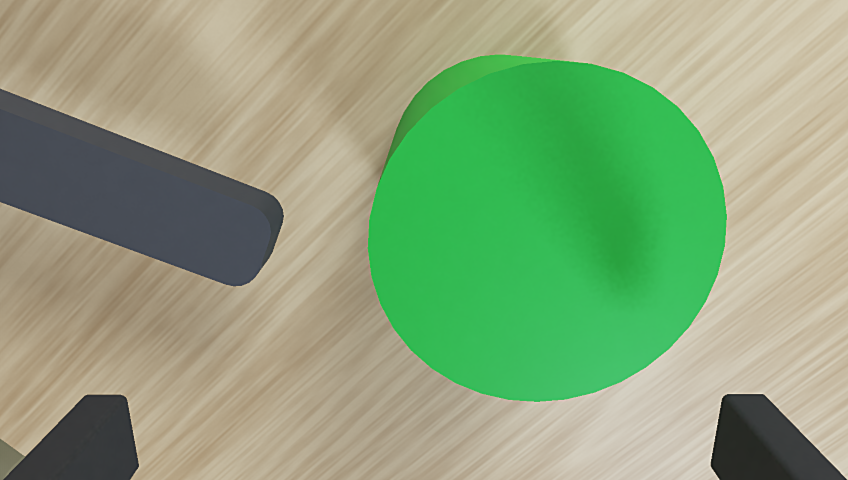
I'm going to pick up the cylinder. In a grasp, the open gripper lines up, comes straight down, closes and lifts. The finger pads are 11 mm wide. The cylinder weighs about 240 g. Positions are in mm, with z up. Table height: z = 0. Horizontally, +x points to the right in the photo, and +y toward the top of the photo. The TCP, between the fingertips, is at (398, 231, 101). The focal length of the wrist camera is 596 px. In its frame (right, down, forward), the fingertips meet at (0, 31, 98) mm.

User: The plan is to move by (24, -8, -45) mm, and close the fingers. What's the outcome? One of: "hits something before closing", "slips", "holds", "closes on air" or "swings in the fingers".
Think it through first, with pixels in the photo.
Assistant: Open fingertips: (327, 345) and (724, 344)
Their height above the table: 56 mm
Way in: clear.
The fingers overlap it by 24 mm from their tips.
They meet a corner or a slope.
That's too steep for friction to hold.
Answer: slips

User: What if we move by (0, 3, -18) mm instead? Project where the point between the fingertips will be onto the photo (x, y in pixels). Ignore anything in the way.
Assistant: (424, 358)
